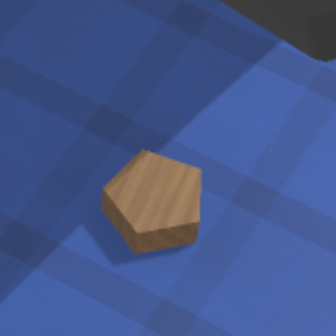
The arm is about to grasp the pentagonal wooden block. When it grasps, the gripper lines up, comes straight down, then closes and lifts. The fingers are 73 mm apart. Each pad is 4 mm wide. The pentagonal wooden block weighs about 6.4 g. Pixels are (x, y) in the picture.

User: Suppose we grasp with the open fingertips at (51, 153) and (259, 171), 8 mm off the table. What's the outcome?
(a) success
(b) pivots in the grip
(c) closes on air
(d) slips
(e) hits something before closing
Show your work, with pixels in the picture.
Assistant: Way in: clear.
The fingers overlap it by 5 mm from their tips.
They meet a corner or a slope.
That's too steep for friction to hold.
Answer: d
